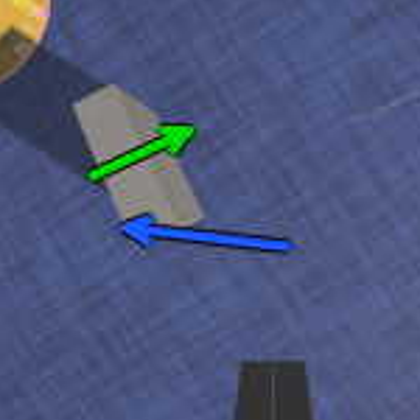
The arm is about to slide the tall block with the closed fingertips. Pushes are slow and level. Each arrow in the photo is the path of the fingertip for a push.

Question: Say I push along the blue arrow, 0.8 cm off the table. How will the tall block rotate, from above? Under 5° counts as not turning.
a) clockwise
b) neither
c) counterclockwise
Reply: a

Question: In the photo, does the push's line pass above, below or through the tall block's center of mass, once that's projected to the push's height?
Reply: Below it

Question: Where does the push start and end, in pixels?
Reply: From (286, 246) to (126, 227)
